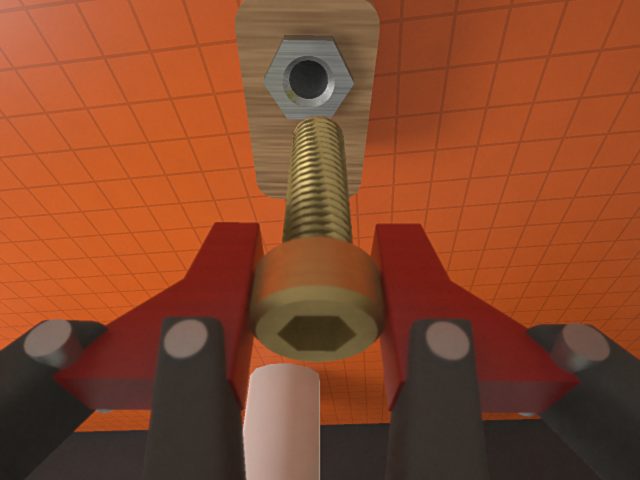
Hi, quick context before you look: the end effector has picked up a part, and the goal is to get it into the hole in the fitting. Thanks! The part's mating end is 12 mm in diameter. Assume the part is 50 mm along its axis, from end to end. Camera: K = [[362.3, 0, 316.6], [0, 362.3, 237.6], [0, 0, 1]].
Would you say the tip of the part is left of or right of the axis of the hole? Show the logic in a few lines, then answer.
Leading end at (318, 138), hole at (308, 83)
Gap along the axis ≈ 39.1 mm
Pushed straight in, it lands at (318, 68)
Its miss has a component of 9.8 px right
Scale that way ≈ 3.24 px/mm
Offset = 9.8 / 3.24 = 3.0 mm
So: Right
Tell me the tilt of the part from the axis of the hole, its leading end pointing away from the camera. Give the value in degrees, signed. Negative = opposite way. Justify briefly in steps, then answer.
If it were straight, the part would be seen about 32° from end-on
It's seen about 30° from end-on
Its rear end leans 32 - 30 = 2° toward the camera, so its leading end points away from the camera
So: +2
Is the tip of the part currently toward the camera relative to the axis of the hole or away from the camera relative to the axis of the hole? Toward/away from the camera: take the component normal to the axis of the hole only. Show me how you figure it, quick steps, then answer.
Leading end at (318, 138), hole at (308, 83)
Gap along the axis ≈ 39.1 mm
Pushed straight in, it lands at (318, 68)
Its miss has a component of 15.2 px toward the camera
Scale that way ≈ 3.27 px/mm
Offset = 15.2 / 3.27 = 4.6 mm
So: Toward
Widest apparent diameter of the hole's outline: 40 px
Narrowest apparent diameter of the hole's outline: 39 px
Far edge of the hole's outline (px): (308, 101)
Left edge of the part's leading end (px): (293, 137)
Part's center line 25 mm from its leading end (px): (317, 210)
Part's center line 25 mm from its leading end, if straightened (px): (317, 212)
